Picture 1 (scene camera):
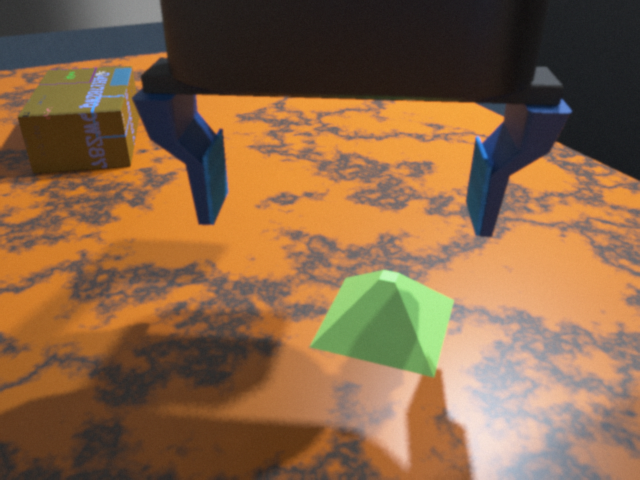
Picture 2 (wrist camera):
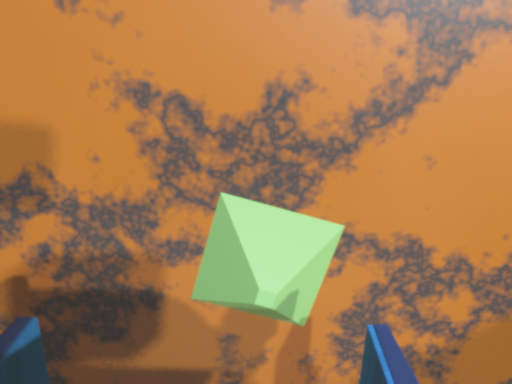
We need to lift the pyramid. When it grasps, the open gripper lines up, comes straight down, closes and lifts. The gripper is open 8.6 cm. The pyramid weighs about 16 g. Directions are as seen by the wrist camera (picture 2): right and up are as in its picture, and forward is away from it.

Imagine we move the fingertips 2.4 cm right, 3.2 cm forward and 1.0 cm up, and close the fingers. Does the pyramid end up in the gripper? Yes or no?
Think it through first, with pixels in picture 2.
Open fingertips: (159, 288) and (408, 294)
Their height above the table: 1.4 cm
Way in: clear.
The fingers overlap it by 0.8 cm from their tips.
They meet a corner or a slope.
That's too steep for friction to hold.
Answer: No
